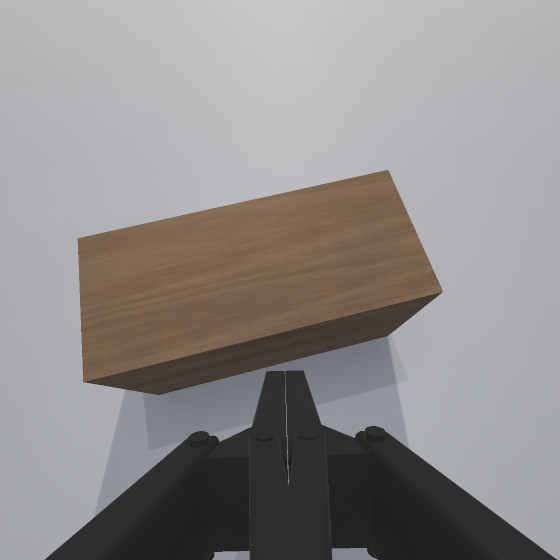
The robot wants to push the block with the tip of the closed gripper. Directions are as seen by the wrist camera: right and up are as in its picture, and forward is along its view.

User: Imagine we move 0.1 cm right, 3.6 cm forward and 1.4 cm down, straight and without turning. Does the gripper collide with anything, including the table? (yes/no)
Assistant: no
